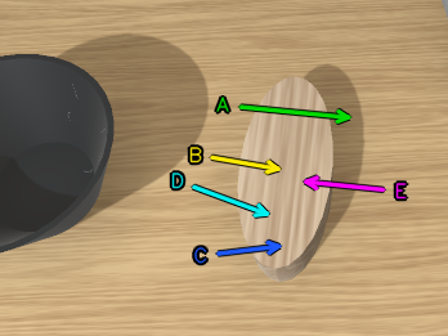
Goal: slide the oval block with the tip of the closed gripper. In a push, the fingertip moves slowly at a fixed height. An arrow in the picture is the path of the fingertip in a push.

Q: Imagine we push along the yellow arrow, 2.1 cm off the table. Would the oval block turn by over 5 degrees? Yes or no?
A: No
